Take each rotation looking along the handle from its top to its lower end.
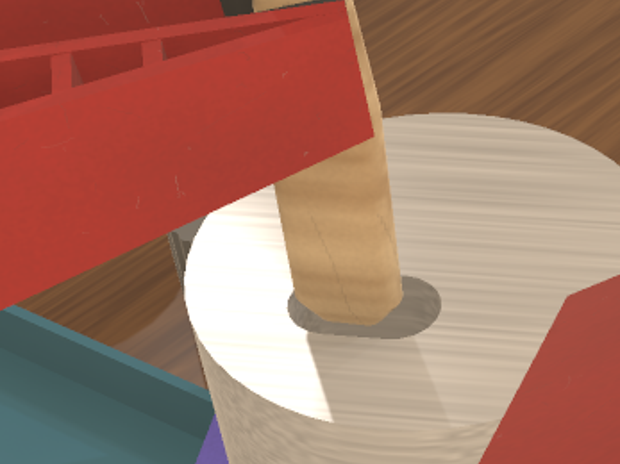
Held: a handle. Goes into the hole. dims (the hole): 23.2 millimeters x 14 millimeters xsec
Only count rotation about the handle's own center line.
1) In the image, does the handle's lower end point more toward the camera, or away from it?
Away
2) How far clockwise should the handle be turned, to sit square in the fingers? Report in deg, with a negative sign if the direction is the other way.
-23
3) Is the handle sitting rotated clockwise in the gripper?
Yes
